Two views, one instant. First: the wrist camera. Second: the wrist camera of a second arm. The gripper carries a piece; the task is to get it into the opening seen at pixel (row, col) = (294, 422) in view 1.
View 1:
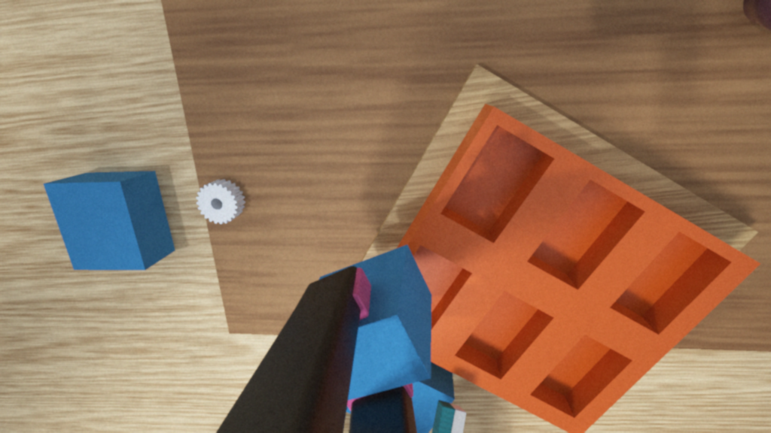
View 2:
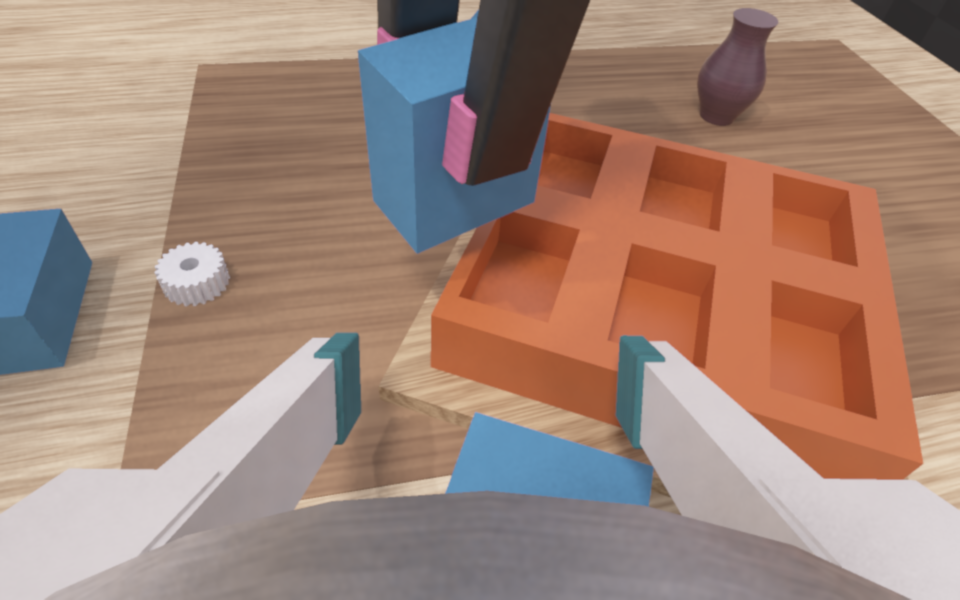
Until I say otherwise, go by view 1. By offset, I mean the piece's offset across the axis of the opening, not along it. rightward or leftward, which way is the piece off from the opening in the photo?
leftward

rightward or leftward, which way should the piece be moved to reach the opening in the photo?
rightward

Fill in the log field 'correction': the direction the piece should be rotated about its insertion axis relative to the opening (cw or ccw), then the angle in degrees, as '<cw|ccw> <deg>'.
ccw 37

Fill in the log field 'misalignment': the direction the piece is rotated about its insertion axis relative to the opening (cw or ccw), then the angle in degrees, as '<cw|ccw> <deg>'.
cw 37

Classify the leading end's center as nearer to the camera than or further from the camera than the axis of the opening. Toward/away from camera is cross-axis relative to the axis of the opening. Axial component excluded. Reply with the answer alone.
Nearer

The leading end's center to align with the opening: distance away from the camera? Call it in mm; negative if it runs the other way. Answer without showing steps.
10

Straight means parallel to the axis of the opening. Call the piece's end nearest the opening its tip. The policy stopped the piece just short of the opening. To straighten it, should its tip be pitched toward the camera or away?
Its tip should be pitched away from the camera.

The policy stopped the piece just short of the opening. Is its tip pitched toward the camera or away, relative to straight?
Its tip is pitched toward the camera.

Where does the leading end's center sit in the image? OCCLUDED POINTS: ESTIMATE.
(375, 285)

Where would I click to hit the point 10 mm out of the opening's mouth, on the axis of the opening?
(422, 305)

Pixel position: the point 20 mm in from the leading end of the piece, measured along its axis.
(368, 311)

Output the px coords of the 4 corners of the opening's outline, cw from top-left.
(420, 244), (472, 273), (424, 339), (376, 314)

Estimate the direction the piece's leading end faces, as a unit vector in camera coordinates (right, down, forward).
[0.11, -0.38, 0.92]

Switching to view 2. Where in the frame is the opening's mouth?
(523, 260)

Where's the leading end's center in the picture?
(454, 201)

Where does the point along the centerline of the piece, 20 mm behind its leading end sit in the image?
(456, 150)

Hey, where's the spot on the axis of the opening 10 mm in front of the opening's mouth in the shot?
(526, 238)

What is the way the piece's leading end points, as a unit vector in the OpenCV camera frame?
[-0.06, 0.63, 0.78]

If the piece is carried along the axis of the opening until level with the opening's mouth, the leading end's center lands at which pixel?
(453, 238)

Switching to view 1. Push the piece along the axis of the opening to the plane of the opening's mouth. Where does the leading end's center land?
(379, 269)
